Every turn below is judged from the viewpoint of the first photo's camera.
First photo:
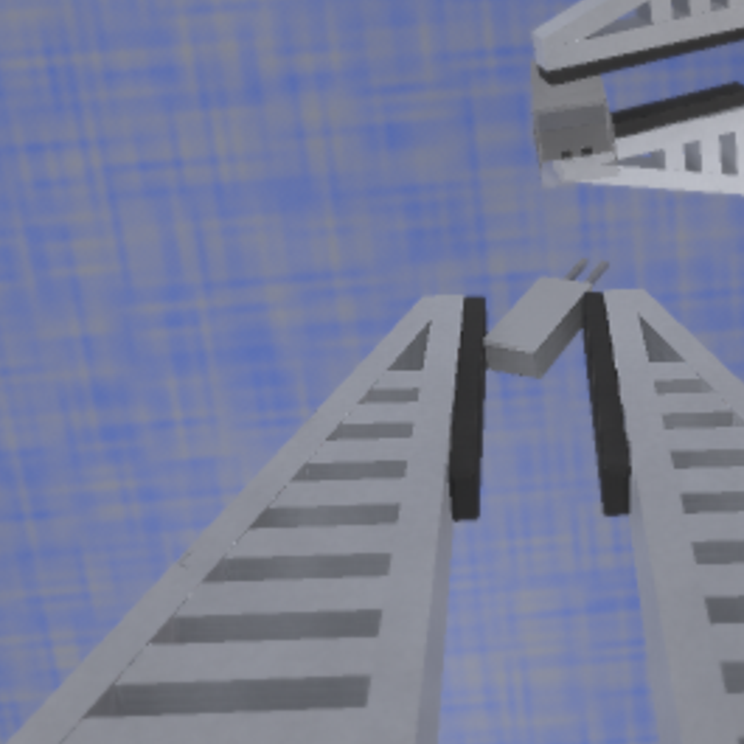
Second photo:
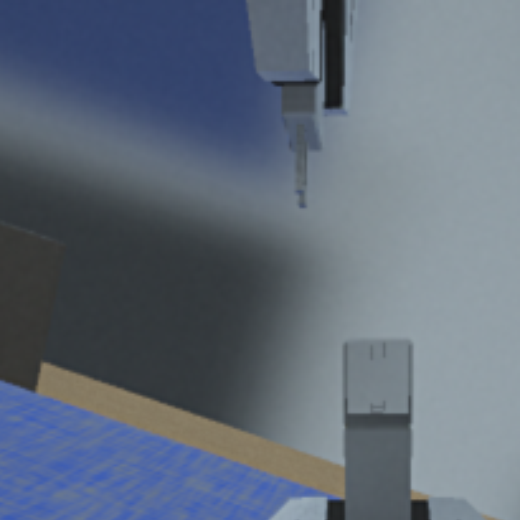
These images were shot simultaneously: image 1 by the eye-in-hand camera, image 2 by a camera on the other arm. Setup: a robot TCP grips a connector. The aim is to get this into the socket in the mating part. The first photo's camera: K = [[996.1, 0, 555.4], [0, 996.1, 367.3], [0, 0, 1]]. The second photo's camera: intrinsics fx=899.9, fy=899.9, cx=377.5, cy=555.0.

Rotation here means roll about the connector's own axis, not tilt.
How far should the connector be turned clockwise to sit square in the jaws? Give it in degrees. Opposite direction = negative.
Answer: 5
